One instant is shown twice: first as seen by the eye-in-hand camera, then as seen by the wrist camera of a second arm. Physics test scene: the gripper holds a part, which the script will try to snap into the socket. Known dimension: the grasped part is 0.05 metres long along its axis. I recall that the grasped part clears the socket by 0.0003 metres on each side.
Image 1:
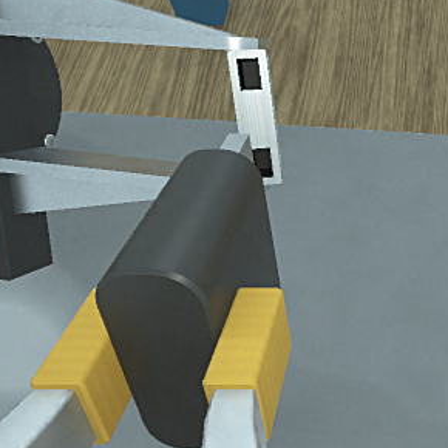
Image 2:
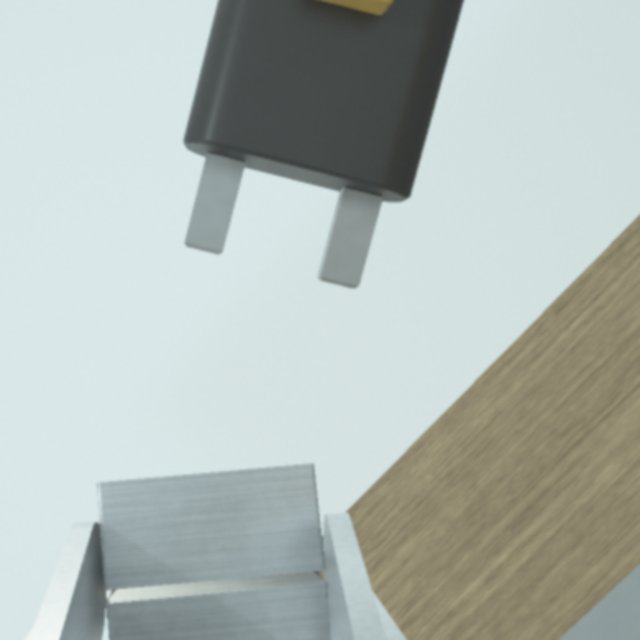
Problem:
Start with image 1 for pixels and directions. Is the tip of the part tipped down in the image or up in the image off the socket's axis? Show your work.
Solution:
Tip at [250, 195]
50 mm back along its center line: [173, 370]
If it were straight, that would be at [231, 262]
The difference has a component of 113.3 px down in the image
At about 6.75 px/mm, that's 113.3 / 6.75 = 16.8 mm
Its tail end leans asin(16.8 / 50) = 20° that way, so its tip points up in the image
=> up
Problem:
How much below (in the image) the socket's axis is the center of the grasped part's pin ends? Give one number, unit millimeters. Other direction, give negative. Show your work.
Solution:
Tip at [250, 195], socket at [255, 119]
Gap along the axis ≈ 31.4 mm
Pushed straight in, it lands at [257, 173]
Its miss has a component of 53.4 px down in the image
Scale that way ≈ 3.98 px/mm
Offset = 53.4 / 3.98 = 13.4 mm
=> 13.4
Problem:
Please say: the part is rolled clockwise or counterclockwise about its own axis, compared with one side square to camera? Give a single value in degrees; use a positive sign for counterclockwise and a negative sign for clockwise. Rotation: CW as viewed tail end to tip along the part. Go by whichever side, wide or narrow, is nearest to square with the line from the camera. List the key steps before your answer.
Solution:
Across its tip, its midline runs from [241, 195] to [260, 195]
Square to the camera, that would run from [241, 191] to [259, 198]
So it's rolled about 28° counterclockwise
=> 28
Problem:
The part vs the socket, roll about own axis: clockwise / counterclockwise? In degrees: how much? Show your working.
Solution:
Across its tip, its midline runs from [241, 195] to [260, 195]
Matched to the socket, that would run from [241, 195] to [260, 194]
So it's rolled about 2° clockwise
=> clockwise, 2 degrees
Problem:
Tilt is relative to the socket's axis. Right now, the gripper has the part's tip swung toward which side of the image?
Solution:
Right
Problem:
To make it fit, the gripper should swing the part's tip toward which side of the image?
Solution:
Left
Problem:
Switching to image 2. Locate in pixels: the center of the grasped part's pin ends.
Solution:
[269, 267]
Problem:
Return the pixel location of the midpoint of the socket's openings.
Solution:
[203, 473]
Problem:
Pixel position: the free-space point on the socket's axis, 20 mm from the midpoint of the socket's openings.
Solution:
[192, 347]
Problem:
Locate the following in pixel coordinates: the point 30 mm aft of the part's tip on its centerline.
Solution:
[319, 79]
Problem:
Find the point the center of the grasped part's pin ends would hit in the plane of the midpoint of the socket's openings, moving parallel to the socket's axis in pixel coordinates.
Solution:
[290, 465]
